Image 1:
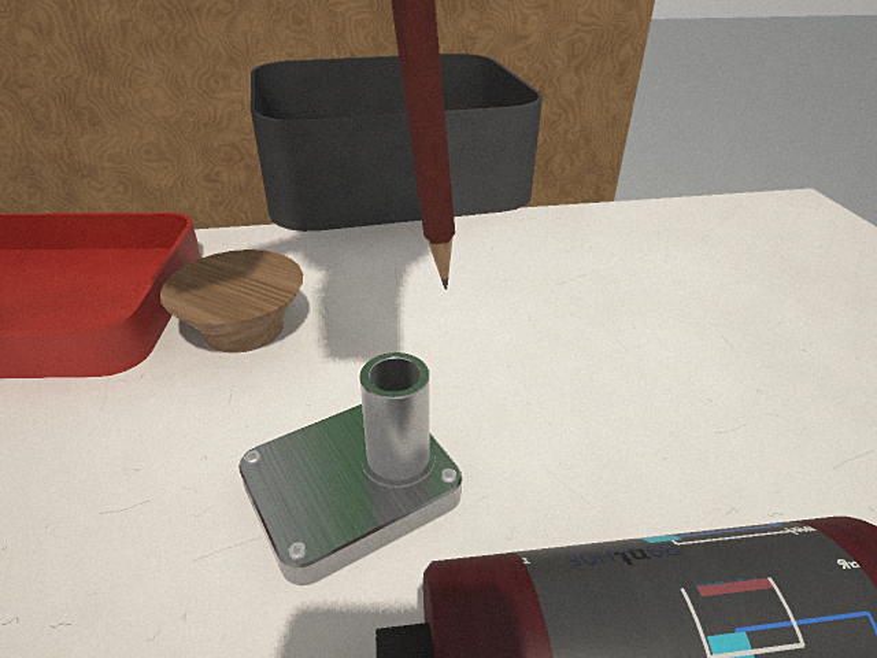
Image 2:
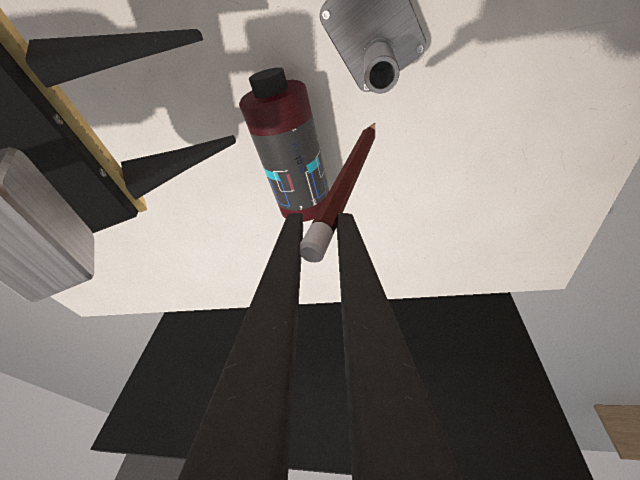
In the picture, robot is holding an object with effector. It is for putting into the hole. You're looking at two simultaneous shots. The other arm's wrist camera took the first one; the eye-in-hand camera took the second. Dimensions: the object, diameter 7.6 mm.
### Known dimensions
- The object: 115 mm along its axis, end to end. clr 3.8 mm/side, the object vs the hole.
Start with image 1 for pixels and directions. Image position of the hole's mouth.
(394, 373)
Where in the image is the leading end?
(445, 288)
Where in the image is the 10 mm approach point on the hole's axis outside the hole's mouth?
(393, 348)
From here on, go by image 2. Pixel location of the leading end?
(374, 123)
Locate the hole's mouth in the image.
(381, 75)
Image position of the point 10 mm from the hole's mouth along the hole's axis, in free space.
(382, 80)
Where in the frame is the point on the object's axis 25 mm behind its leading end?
(366, 138)
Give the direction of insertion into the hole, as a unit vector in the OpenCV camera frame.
[0.10, -0.71, 0.70]
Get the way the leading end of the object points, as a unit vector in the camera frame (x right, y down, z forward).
[0.30, -0.62, 0.73]
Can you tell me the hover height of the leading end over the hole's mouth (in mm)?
33.9
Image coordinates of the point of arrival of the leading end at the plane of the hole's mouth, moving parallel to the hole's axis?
(372, 101)
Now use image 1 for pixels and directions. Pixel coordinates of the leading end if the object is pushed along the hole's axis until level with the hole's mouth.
(443, 385)
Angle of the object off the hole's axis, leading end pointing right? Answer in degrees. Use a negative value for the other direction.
6
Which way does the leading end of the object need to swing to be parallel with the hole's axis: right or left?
Left
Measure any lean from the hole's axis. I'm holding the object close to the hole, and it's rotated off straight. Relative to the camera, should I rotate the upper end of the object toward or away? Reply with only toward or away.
away
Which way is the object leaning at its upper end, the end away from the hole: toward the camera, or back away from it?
Toward the camera
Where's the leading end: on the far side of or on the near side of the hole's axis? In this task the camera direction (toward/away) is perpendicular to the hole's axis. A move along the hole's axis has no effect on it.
Near side
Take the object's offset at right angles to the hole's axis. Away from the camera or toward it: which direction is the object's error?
Toward the camera.
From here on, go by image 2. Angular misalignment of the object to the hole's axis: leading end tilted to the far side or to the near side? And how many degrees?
8° to the far side
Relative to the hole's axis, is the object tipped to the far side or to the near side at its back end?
Near side
